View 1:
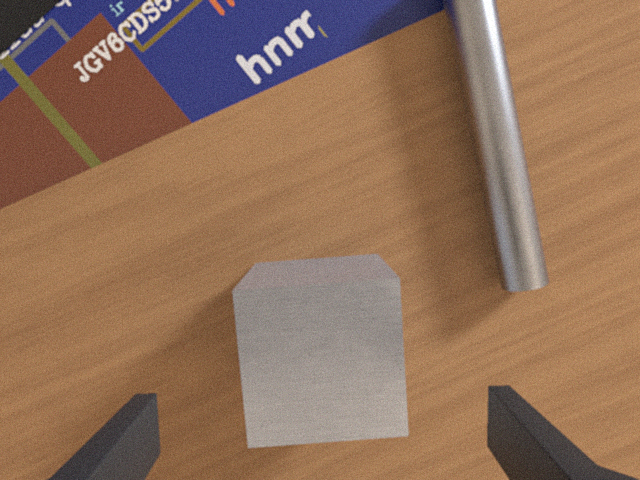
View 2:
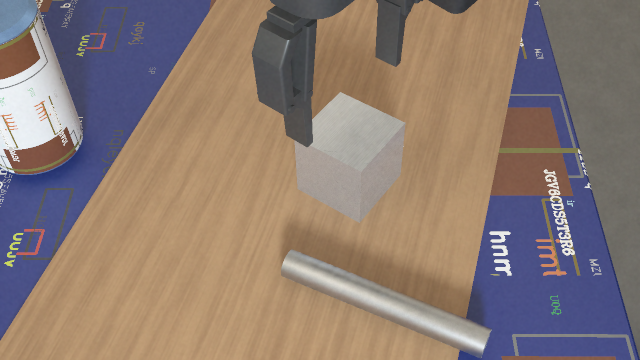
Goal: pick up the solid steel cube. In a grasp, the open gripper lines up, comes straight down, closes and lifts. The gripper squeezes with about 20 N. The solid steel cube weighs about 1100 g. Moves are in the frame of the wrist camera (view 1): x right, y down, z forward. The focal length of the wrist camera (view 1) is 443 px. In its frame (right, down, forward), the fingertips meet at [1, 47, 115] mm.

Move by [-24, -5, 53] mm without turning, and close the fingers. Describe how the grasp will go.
A finger hits the solid steel cube on the way in.
